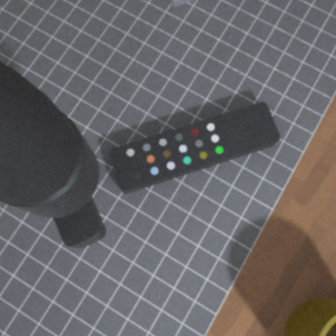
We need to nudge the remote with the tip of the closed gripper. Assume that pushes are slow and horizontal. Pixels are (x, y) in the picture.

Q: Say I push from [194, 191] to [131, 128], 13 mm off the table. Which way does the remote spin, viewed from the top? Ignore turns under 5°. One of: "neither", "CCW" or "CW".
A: CW
